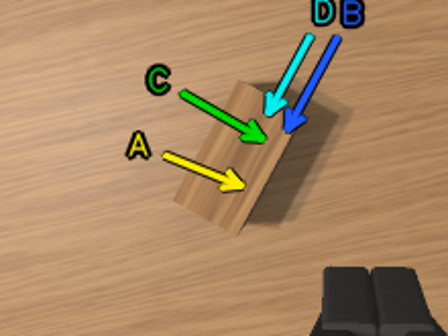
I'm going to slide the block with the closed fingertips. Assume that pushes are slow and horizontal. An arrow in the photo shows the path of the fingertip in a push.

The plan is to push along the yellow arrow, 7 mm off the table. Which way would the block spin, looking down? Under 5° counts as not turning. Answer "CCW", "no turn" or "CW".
CCW
